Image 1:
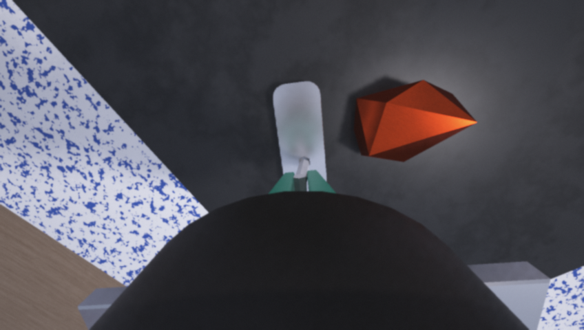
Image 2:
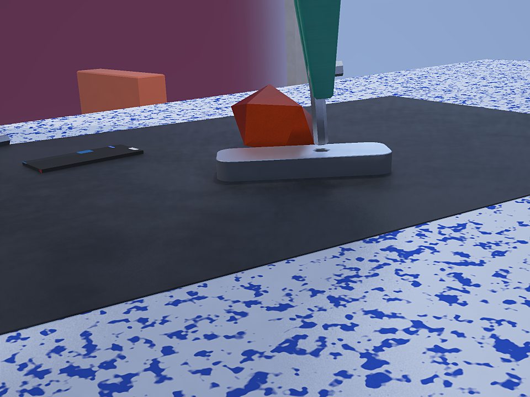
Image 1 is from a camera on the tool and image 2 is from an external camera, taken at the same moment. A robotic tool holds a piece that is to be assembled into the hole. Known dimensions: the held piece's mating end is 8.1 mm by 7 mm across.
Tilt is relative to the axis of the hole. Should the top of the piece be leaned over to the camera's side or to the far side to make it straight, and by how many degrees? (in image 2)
To the far side, 5.0 degrees.
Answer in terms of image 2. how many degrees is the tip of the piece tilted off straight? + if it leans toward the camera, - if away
-5.0°
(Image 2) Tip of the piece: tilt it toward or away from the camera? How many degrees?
Toward, 5.0°
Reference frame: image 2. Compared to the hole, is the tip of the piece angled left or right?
Right.
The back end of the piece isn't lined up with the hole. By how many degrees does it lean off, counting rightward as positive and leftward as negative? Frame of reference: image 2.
-3.3°
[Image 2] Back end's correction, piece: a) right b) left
a
